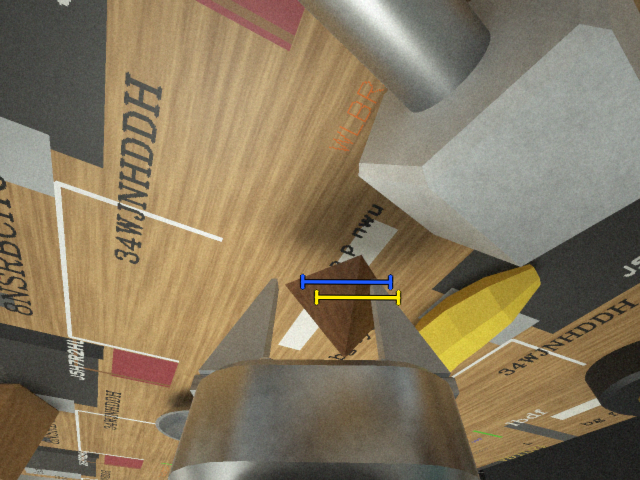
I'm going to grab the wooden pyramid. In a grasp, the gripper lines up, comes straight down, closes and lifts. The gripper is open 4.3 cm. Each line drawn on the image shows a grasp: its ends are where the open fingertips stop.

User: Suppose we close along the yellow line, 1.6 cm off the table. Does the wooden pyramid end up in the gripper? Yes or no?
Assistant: No
